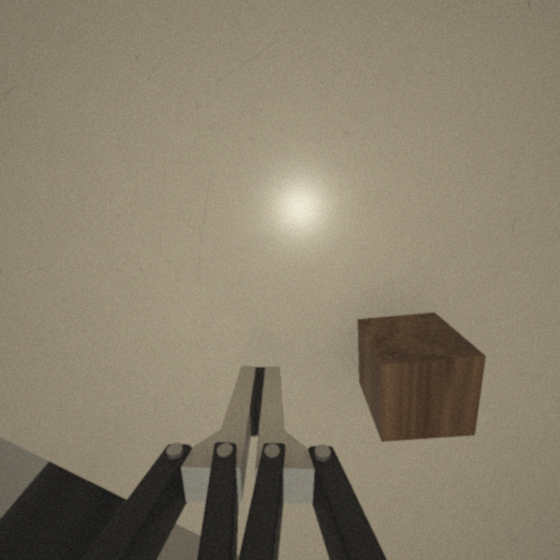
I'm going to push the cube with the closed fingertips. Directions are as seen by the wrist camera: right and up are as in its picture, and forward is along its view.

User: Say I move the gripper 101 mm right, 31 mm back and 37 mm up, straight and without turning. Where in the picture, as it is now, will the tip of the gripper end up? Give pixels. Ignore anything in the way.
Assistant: (541, 305)

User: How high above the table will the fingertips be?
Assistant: 32 mm

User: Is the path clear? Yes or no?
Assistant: No
